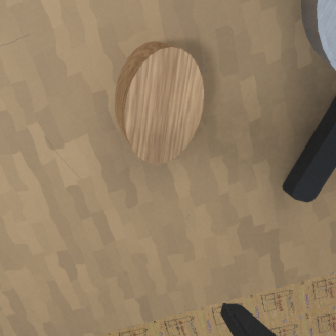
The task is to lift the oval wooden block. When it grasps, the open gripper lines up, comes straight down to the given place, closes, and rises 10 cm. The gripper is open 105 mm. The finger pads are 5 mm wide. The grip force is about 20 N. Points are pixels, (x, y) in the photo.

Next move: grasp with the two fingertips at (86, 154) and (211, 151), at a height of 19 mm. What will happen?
It slips out as the fingers close.
